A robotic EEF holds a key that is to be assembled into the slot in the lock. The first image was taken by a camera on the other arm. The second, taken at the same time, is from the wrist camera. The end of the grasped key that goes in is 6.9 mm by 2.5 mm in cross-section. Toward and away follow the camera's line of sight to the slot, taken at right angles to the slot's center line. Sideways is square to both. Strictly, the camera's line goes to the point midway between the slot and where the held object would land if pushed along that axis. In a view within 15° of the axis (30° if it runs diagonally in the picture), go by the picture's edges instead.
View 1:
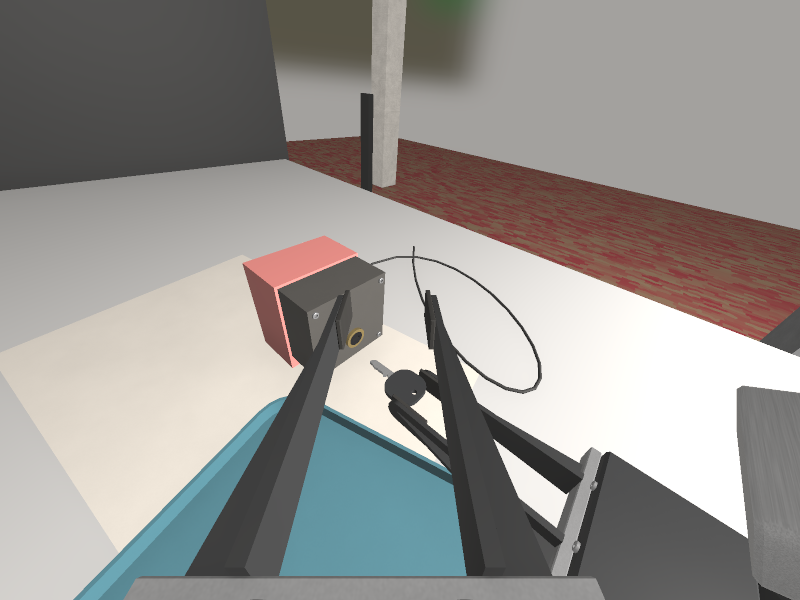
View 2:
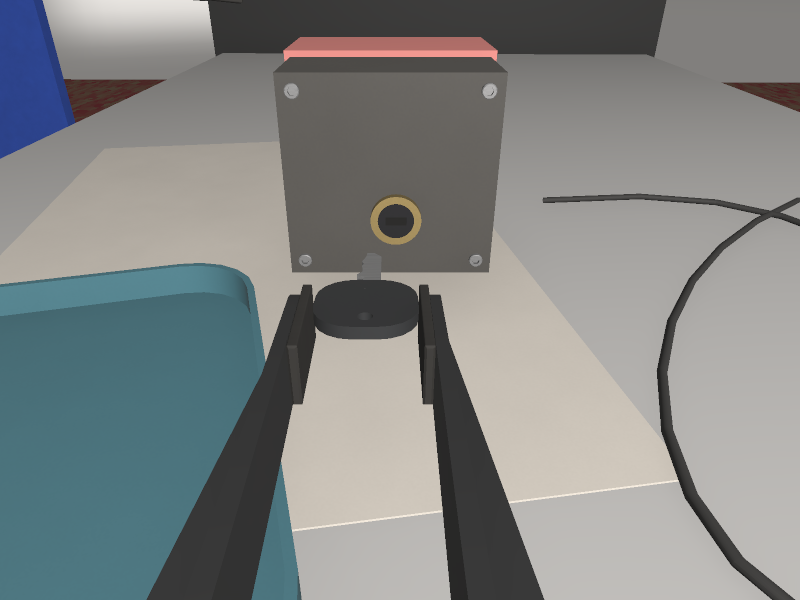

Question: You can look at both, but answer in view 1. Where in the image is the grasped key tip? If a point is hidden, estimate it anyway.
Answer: (370, 361)
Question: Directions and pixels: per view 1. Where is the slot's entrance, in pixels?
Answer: (356, 338)
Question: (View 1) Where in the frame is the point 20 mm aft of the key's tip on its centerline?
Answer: (389, 375)
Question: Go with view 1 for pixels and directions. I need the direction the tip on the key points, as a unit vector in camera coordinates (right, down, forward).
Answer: [-0.75, -0.40, 0.53]
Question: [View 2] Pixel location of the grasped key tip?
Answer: (370, 256)
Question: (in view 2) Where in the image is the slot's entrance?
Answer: (395, 221)
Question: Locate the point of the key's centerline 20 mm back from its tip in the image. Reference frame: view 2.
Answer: (368, 282)
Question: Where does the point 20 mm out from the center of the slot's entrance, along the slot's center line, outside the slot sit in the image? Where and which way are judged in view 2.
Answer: (396, 244)
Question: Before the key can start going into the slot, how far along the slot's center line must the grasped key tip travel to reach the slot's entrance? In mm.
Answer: 25.9 mm
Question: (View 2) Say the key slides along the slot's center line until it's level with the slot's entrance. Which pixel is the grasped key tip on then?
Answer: (372, 225)
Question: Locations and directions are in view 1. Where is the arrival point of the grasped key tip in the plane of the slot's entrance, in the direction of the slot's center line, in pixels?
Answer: (348, 344)
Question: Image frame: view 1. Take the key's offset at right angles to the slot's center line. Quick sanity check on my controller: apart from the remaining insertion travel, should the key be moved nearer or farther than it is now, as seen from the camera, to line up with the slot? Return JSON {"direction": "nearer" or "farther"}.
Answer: {"direction": "farther"}
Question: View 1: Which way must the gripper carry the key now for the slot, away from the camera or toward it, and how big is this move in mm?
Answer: Away from the camera, 3.2 mm.
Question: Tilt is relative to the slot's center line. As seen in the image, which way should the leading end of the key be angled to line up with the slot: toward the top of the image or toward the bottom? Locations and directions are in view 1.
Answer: top
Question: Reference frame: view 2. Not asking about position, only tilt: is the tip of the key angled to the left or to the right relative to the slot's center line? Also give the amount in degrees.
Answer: 0 deg
